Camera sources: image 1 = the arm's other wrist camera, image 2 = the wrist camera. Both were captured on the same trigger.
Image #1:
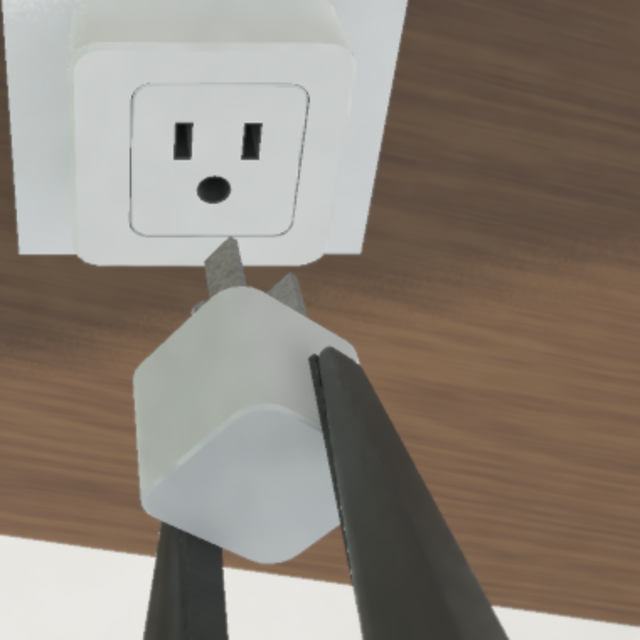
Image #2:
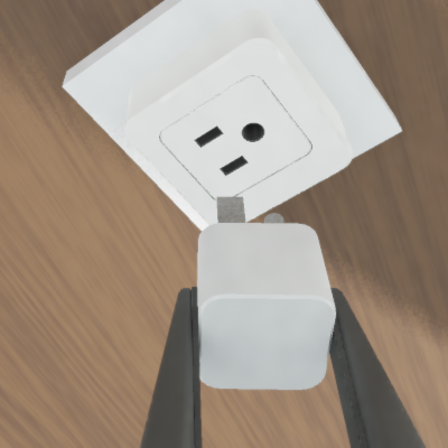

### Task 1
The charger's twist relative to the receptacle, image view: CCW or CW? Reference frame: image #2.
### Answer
CW
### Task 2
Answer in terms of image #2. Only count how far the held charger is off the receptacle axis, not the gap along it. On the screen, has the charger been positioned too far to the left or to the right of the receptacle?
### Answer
It has been positioned too far to the right.
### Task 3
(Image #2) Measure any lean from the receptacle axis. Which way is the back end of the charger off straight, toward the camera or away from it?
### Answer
Toward the camera, by 2°.
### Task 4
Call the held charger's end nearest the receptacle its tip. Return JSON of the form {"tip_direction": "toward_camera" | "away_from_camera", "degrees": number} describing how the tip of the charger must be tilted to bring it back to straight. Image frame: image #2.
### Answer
{"tip_direction": "toward_camera", "degrees": 2}
